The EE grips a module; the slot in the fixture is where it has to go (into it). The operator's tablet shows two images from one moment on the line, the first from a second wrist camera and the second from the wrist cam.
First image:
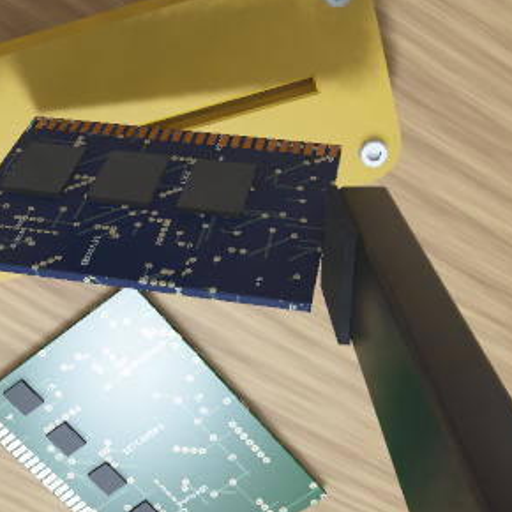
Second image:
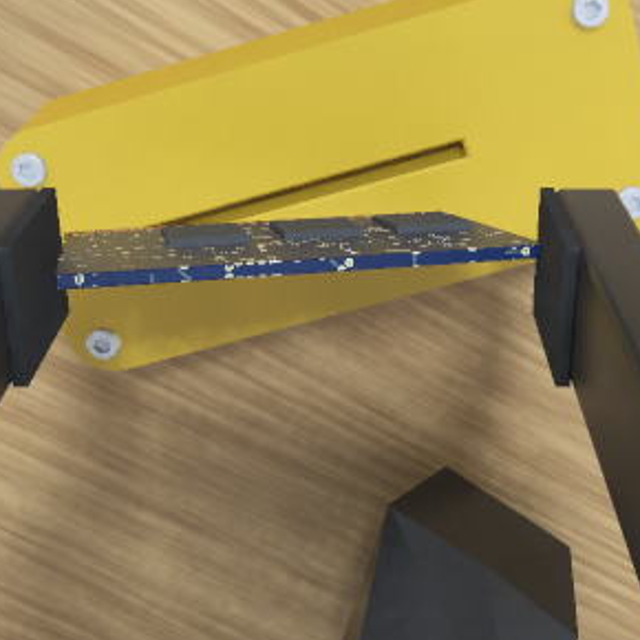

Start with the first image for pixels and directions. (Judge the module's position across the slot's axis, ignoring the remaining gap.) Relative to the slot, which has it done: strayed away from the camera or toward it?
toward
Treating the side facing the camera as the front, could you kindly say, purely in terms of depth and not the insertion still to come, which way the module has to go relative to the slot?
Toward the back
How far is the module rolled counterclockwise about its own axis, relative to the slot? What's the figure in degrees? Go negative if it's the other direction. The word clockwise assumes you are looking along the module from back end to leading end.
-16
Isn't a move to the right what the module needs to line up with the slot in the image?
No
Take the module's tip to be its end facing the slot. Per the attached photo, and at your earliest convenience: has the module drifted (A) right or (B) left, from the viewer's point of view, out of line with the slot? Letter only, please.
A
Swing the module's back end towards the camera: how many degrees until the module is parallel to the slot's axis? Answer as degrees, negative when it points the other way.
16
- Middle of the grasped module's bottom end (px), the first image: (183, 133)
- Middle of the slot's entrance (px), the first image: (167, 126)
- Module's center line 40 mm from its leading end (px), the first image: (114, 283)
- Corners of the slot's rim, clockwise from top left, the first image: (21, 160), (314, 77), (317, 91), (26, 173)
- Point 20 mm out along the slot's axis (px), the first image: (164, 161)
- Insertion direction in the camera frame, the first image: [0.00, -0.39, 0.92]
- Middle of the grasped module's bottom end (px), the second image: (260, 226)
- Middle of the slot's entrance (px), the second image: (285, 199)
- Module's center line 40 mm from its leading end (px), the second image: (313, 266)
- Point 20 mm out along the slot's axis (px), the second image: (275, 251)
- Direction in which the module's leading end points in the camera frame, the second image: [-0.23, -0.13, 0.96]
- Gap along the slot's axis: 8.3 mm
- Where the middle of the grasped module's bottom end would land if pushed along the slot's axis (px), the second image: (265, 205)
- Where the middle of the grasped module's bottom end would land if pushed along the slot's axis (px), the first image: (184, 120)
